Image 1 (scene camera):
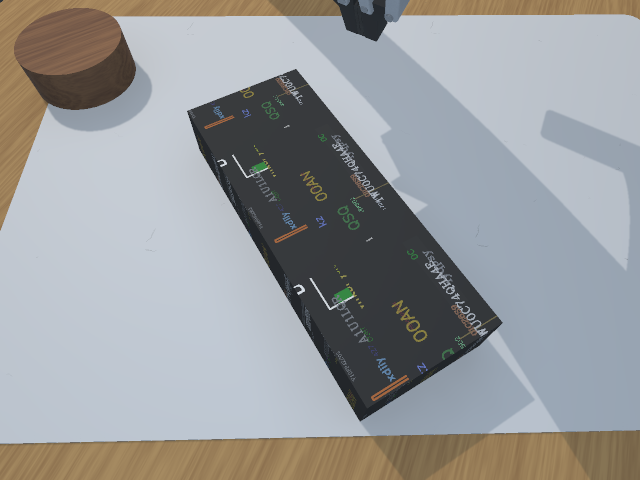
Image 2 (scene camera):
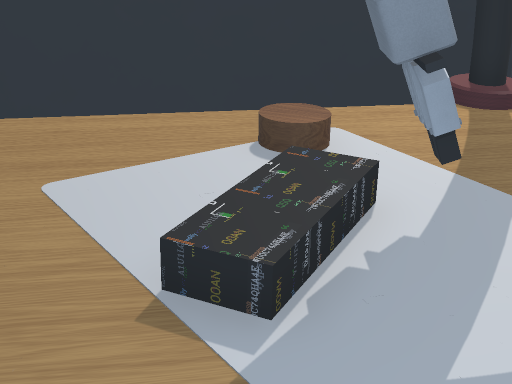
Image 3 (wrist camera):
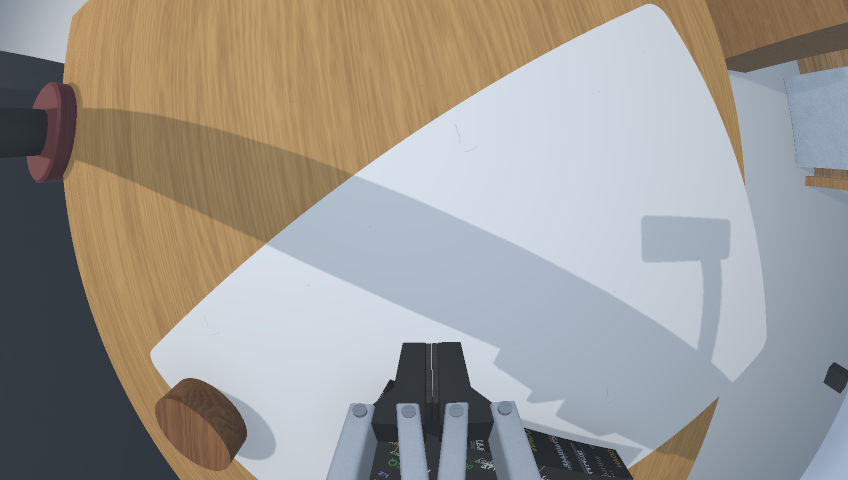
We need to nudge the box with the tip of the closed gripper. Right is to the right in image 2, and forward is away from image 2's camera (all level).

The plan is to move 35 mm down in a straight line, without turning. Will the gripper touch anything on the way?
No.
